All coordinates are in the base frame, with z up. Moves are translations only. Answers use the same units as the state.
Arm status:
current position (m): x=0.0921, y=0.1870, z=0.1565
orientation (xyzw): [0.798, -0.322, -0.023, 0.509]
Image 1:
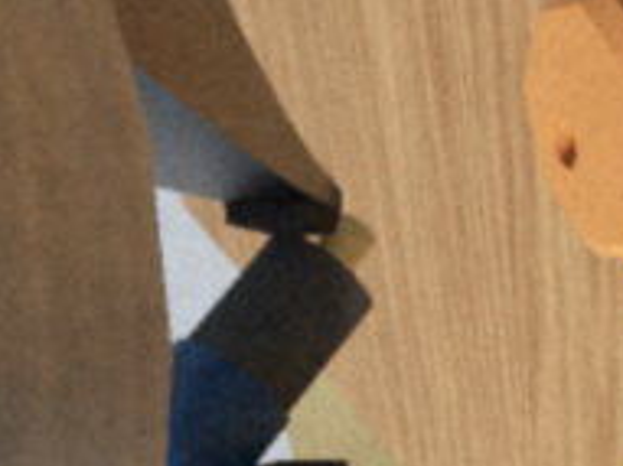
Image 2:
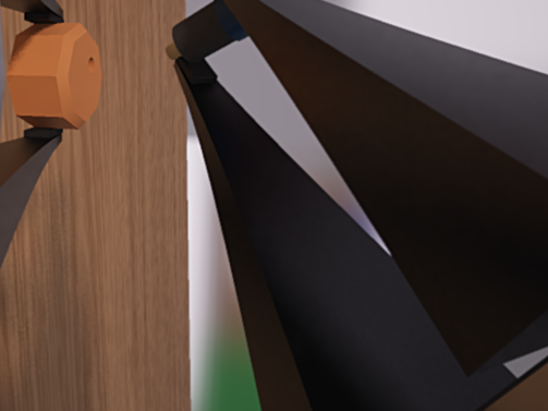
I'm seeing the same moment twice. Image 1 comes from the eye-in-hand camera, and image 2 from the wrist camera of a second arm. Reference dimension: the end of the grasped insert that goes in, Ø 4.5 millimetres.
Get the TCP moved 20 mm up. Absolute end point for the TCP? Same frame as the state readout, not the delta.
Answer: x=0.0921, y=0.1870, z=0.1765
